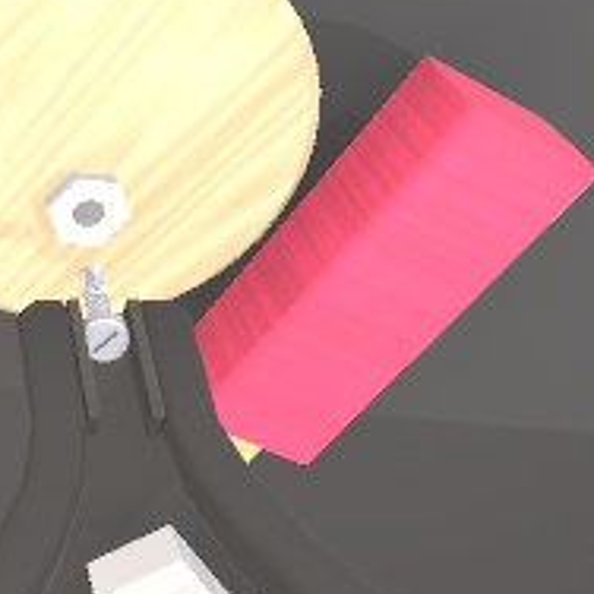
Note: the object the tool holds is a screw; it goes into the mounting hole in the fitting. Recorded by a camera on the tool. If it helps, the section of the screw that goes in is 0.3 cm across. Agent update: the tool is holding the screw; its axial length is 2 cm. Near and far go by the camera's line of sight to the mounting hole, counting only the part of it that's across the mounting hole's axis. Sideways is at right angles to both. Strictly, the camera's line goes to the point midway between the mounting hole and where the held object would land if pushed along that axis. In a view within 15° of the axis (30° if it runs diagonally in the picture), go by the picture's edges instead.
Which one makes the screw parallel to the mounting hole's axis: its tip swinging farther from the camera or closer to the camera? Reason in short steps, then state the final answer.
If it were straight, the screw would be seen about 37° from end-on
It's seen about 25° from end-on
Its back end leans 37 - 25 = 12° closer to the camera, so its tip points farther from the camera
Answer: closer
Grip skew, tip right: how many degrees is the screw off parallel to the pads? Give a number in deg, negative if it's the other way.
6
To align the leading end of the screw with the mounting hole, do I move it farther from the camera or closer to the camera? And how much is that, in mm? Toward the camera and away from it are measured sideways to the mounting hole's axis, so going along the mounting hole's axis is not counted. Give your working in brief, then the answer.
Tip at (91, 273), mounting hole at (89, 215)
Gap along the axis ≈ 5.5 mm
Pushed straight in, it lands at (84, 250)
Its miss has a component of 31.4 px farther from the camera
Scale that way ≈ 6.1 px/mm
Offset = 31.4 / 6.1 = 5.1 mm
Answer: 5.1 mm closer
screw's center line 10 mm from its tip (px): (98, 306)
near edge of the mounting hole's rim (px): (85, 203)
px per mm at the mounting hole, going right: 7.7
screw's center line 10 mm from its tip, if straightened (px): (106, 318)
